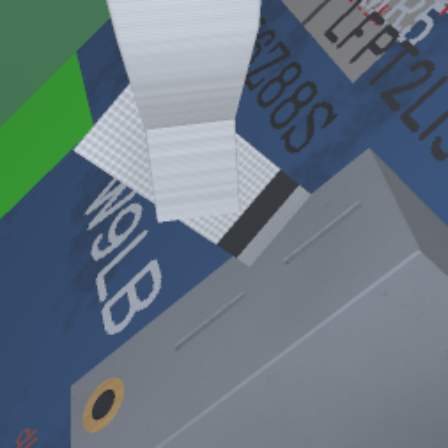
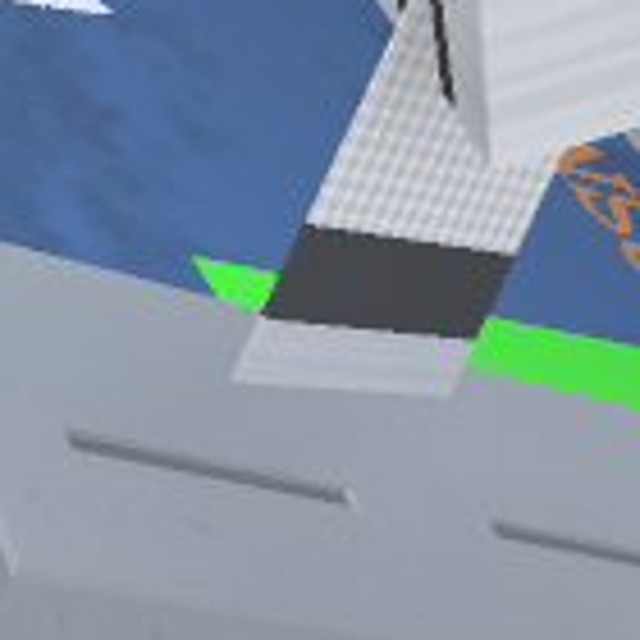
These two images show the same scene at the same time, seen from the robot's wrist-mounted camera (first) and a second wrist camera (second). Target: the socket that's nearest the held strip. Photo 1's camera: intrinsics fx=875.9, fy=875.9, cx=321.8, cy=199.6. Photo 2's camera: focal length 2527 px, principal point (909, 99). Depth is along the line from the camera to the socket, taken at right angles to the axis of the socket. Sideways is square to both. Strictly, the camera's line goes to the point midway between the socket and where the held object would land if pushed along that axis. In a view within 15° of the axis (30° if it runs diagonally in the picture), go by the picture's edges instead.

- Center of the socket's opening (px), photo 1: (321, 233)
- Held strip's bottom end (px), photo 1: (279, 229)
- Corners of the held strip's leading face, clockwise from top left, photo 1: (308, 193), (310, 195), (250, 266), (248, 264)
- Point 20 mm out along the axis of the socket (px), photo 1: (254, 175)
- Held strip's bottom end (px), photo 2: (345, 387)
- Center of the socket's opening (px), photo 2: (217, 469)
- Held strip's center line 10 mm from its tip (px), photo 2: (415, 238)
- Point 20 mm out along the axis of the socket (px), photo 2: (387, 198)
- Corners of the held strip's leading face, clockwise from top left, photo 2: (232, 376), (441, 391), (447, 397), (239, 382)
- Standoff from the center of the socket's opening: 7 mm
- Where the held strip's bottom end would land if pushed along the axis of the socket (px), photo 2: (285, 480)
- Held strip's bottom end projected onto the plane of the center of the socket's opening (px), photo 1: (303, 249)
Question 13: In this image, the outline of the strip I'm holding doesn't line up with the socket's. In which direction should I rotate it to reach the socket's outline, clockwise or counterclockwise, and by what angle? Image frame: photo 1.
Clockwise, 17°.
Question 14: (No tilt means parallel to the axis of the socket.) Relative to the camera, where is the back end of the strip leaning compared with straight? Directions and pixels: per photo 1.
Toward the camera
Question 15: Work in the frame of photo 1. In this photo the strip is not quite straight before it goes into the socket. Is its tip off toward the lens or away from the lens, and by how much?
Away from the lens, 10°
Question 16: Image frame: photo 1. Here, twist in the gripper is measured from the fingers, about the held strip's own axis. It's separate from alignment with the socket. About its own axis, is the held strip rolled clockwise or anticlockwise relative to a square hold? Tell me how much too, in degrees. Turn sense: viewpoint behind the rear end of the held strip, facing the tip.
17° anticlockwise
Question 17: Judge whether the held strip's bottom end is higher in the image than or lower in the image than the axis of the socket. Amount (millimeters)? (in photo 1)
5 mm lower
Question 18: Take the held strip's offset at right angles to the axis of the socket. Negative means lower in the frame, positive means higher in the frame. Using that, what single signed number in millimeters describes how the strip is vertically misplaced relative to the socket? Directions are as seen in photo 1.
-5 mm
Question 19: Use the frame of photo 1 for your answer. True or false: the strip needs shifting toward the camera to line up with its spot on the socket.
True
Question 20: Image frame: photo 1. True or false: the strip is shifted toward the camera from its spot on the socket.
False
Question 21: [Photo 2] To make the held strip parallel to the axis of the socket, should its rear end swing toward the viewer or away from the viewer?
Toward
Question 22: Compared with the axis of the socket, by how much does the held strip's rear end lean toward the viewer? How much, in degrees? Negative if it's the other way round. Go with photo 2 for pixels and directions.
-8
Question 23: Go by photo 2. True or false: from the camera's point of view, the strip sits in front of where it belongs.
False
